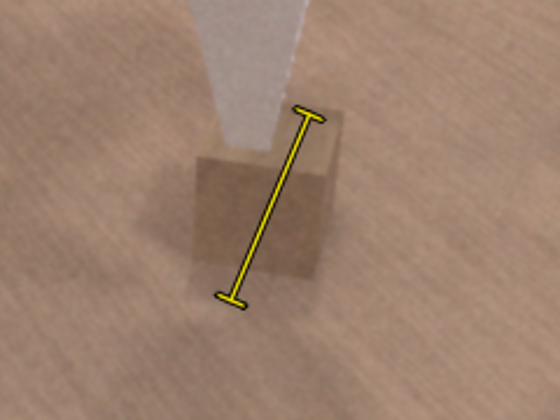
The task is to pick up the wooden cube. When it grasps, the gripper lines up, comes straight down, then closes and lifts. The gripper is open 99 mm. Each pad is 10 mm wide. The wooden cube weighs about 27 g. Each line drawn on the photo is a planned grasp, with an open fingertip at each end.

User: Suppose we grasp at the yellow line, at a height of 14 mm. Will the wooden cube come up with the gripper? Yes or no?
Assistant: Yes
